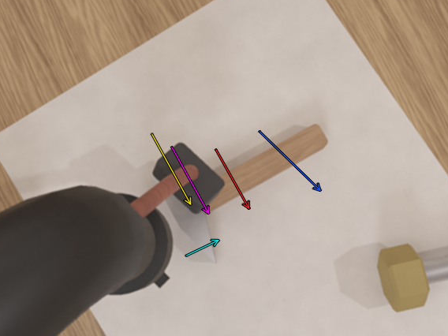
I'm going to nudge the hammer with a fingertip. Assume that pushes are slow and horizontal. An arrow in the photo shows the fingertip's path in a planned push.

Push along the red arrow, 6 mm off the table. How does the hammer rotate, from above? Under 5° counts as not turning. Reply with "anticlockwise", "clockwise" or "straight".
clockwise
